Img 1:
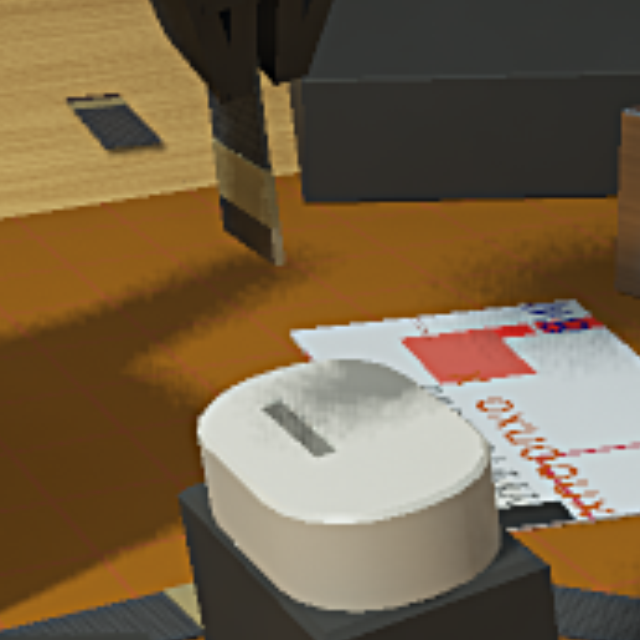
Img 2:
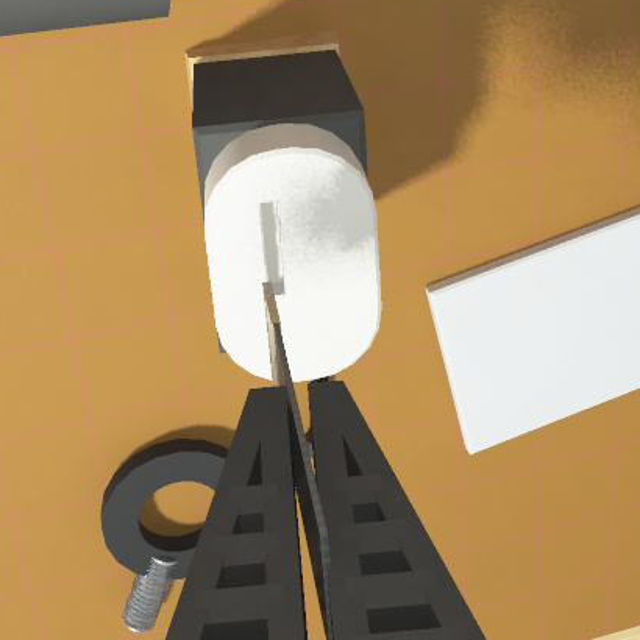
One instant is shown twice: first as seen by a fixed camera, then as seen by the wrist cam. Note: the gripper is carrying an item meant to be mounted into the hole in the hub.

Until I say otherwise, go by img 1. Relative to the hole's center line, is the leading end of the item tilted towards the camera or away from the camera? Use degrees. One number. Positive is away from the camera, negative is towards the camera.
-2
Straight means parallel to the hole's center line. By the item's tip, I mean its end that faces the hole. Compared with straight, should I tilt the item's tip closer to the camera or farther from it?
Farther from the camera.
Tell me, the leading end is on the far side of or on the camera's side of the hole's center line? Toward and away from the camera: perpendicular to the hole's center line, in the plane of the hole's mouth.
Camera's side
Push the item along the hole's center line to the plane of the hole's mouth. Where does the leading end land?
(284, 431)
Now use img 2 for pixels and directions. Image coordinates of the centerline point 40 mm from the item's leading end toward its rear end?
(322, 568)
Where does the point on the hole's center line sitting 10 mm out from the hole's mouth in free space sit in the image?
(278, 284)
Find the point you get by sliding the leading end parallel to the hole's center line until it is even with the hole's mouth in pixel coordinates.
(261, 252)
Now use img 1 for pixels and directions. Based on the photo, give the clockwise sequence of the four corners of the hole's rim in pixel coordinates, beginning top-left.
(260, 405), (279, 398), (338, 449), (317, 456)
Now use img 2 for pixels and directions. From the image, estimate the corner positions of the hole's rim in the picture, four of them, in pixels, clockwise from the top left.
(260, 203), (277, 202), (285, 295), (269, 296)
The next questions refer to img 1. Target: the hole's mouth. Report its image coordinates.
(298, 426)
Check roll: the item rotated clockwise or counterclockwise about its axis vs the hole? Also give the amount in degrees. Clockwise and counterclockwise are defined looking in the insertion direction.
0 degrees
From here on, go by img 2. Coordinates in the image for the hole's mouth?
(273, 250)
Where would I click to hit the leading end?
(271, 331)
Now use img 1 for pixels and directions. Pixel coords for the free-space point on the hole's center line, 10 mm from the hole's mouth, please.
(284, 341)
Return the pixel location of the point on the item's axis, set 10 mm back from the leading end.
(241, 153)
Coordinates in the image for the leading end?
(253, 246)
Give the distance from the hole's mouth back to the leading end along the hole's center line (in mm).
21.4 mm
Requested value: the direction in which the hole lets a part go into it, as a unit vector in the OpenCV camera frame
[0.18, 0.90, 0.39]
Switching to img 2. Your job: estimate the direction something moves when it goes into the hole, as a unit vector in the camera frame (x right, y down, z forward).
[-0.08, -0.37, 0.93]
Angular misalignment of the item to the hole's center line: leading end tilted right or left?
Left
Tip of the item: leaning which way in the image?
Left
